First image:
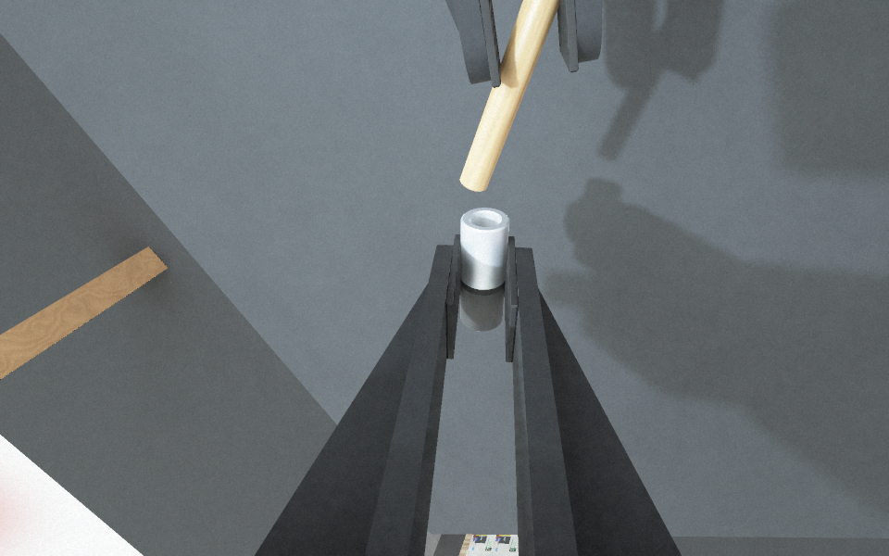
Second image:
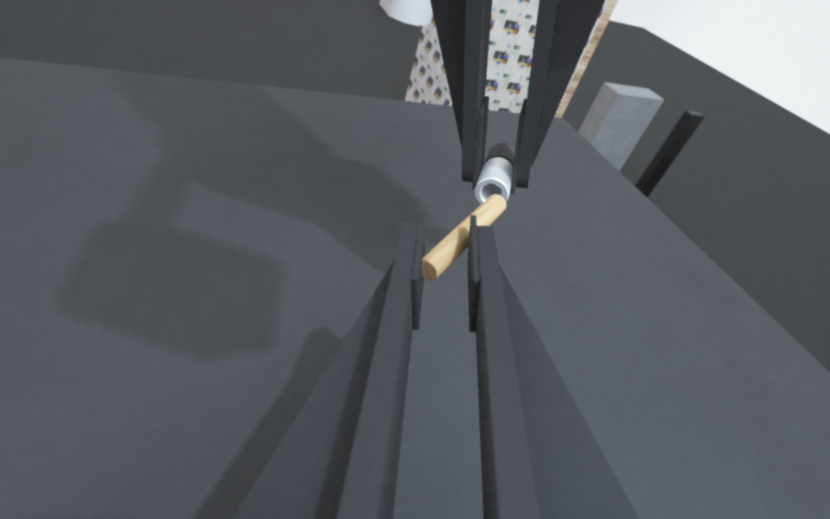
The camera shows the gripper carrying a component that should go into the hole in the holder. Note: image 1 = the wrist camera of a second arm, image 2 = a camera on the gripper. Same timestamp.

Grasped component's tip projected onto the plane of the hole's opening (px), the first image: [471, 222]
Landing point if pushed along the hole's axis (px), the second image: [501, 189]
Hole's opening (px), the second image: [491, 193]
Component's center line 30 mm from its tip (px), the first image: [528, 36]

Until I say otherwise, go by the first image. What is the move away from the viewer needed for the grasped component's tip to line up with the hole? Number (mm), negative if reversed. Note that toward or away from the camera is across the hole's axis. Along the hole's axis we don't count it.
2
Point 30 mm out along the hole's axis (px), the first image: [491, 79]
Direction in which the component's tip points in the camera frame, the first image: [-0.29, 0.75, 0.60]
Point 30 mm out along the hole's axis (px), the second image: [475, 245]
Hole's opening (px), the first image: [485, 218]

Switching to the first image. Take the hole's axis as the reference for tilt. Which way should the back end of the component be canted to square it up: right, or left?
It should be canted left.

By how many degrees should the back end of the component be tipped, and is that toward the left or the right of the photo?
18°, toward the left.
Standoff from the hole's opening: 9 mm
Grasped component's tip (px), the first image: [472, 184]
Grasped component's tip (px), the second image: [497, 203]
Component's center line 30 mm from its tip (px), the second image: [446, 251]

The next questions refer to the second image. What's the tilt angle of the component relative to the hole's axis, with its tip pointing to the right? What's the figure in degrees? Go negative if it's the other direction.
18

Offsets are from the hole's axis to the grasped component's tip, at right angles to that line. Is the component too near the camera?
Yes

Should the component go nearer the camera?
No
